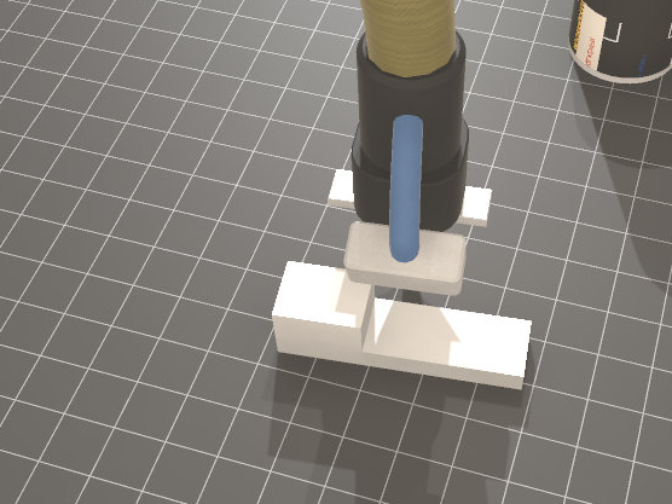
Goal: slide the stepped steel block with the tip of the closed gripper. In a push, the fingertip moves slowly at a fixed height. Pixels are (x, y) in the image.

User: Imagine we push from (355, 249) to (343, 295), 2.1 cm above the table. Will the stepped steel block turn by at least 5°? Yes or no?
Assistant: Yes
